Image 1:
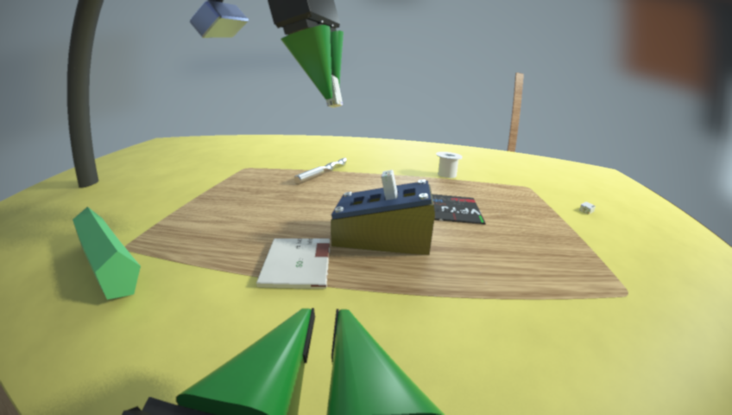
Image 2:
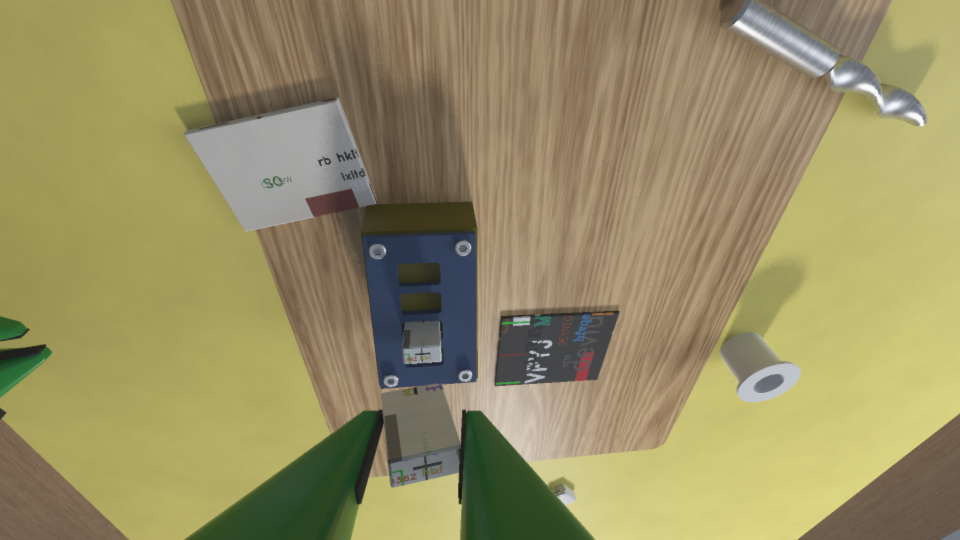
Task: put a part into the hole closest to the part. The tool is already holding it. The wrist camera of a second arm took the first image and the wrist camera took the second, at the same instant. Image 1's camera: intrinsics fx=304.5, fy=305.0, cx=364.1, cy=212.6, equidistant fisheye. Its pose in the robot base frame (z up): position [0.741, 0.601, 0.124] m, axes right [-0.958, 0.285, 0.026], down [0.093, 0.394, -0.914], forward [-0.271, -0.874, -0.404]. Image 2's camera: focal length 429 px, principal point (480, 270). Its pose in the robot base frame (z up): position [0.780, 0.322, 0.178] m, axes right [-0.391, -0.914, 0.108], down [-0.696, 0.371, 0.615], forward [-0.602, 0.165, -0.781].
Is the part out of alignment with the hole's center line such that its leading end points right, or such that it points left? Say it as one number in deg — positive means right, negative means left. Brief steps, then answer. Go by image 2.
Leading end at (412, 399)
20 mm back along its center line: (424, 457)
If it were straight, that would be at (410, 459)
The difference has a component of 14.1 px right
At about 4.5 px/mm, that's 14.1 / 4.5 = 3.1 mm
Its tail end leans asin(3.1 / 20) = 9° that way, so its leading end points left
So: -9

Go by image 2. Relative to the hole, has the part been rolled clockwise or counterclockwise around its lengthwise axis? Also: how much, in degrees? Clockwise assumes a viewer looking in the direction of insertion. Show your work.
Across its leading end, its midline runs from (384, 404) to (440, 394)
Matched to the hole, that would run from (384, 404) to (440, 394)
So it's rolled about 0°
So: 0°

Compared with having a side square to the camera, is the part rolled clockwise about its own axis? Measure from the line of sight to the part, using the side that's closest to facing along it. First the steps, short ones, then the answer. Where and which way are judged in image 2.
Across its leading end, its midline runs from (384, 404) to (440, 394)
Square to the camera, that would run from (384, 406) to (440, 392)
So it's rolled about 5° clockwise
So: Yes

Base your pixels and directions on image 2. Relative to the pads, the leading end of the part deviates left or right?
Left

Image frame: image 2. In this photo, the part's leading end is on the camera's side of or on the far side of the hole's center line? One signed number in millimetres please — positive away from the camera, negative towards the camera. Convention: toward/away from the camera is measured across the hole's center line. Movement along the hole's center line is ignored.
0.9
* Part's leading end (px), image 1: (335, 106)
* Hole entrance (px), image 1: (357, 200)
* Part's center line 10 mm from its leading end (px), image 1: (332, 93)
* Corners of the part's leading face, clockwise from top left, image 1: (327, 106), (337, 104), (342, 105), (333, 107)
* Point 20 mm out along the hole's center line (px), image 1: (351, 177)
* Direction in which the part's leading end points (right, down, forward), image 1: [0.19, 0.96, 0.22]
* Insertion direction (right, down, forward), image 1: [0.22, 0.91, 0.36]
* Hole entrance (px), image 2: (419, 274)
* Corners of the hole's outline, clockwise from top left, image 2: (396, 264), (439, 262), (440, 284), (398, 286)
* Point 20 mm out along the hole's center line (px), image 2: (418, 295)
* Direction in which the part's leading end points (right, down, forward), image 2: [-0.27, -0.39, 0.88]
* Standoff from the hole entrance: 78.3 mm
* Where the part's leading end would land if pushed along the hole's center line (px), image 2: (418, 276)
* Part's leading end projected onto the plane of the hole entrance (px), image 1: (358, 200)

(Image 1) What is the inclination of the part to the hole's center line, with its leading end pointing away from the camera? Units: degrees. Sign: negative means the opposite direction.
-9

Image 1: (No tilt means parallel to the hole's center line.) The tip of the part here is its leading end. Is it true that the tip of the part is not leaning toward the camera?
No

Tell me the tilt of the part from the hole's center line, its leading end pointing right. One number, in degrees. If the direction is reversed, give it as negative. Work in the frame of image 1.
-2
